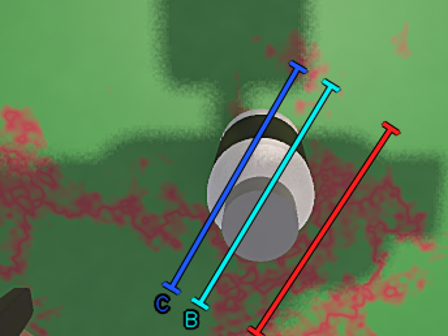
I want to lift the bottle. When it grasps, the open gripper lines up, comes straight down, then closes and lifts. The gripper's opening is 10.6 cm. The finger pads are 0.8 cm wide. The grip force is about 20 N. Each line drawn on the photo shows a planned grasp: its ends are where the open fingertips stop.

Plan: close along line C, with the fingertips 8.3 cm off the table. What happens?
It slips out as the fingers close.
